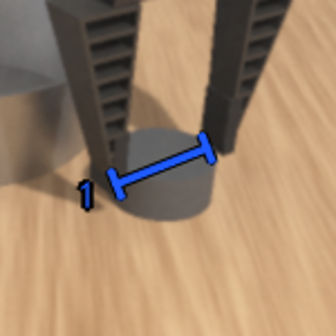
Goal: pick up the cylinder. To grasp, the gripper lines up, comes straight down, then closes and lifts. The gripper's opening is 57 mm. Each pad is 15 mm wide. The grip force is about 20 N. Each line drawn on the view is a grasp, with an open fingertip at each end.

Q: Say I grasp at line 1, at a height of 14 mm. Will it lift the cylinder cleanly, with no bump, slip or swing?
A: Yes.
